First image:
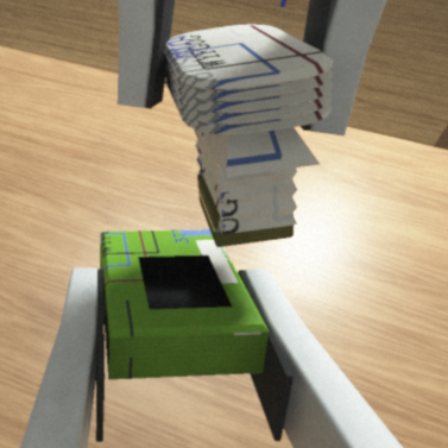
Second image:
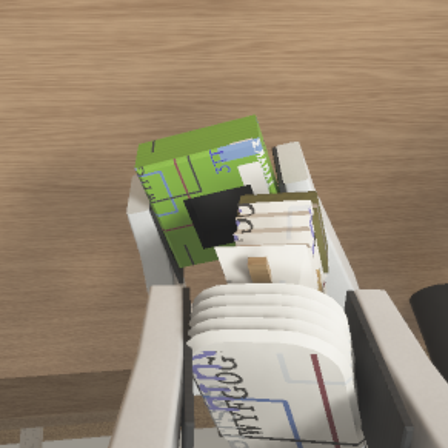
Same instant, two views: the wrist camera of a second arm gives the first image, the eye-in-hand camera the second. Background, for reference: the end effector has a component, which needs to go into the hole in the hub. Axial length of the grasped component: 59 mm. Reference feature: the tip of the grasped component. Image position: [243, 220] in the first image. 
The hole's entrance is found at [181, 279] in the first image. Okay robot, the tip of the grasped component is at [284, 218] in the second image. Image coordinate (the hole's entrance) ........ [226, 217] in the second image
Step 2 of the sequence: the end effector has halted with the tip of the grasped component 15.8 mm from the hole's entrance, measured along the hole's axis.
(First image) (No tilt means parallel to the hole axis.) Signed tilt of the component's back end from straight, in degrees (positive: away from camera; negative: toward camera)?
-7°
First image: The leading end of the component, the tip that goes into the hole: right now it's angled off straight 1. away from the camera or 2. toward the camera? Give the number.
1
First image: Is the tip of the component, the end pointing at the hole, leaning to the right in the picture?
Yes
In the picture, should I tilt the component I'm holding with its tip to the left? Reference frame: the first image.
Yes
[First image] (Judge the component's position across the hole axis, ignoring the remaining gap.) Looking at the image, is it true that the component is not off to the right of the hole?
No
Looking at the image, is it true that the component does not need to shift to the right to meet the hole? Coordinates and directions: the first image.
Yes
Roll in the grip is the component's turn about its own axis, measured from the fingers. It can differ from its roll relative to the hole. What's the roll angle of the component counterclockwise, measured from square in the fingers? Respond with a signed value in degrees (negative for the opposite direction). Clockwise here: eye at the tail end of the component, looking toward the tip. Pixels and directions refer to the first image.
17
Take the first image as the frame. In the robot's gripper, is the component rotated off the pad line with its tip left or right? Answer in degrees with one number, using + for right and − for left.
10
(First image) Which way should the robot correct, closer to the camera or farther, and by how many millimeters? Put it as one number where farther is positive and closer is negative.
-15.4 mm
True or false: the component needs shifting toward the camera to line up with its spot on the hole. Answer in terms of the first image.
True
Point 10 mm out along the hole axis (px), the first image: [183, 252]
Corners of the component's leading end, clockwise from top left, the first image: [201, 205], [265, 197], [291, 237], [217, 247]
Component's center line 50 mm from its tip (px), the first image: [235, 77]
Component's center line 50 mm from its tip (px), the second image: [277, 368]
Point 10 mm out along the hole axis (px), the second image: [227, 237]
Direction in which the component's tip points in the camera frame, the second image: [0.19, -0.57, 0.80]
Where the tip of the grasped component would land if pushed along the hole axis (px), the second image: [278, 186]
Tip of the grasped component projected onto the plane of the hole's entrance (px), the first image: [238, 261]
